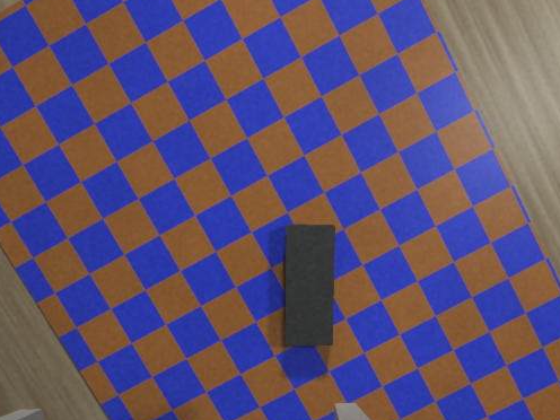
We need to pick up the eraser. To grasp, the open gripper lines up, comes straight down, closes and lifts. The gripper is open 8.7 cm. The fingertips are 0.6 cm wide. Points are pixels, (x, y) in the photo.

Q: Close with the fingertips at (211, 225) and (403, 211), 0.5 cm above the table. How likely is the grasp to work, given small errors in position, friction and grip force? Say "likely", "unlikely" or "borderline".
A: borderline
